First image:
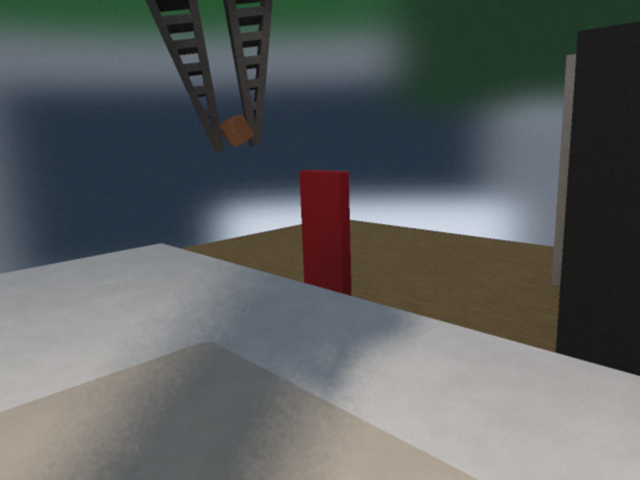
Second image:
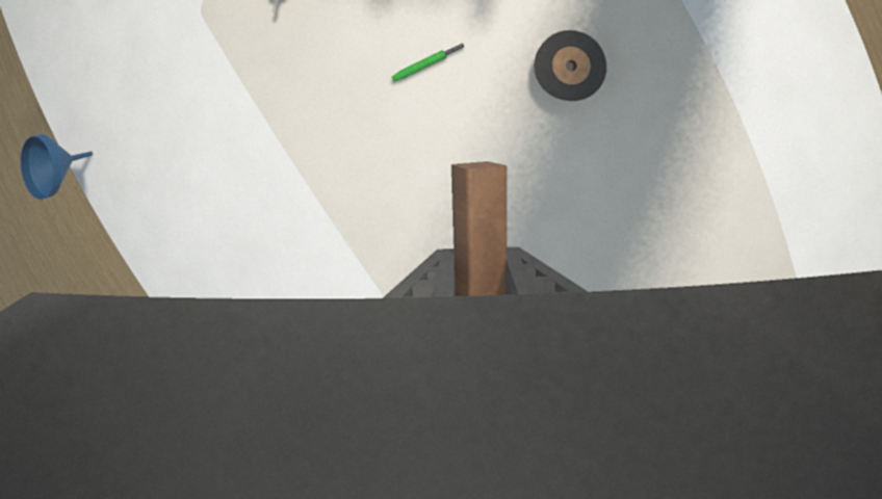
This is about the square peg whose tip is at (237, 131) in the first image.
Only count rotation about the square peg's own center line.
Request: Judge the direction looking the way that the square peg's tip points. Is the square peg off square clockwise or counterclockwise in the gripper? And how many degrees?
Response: Clockwise, 23.2°

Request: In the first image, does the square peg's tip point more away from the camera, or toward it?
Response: Toward
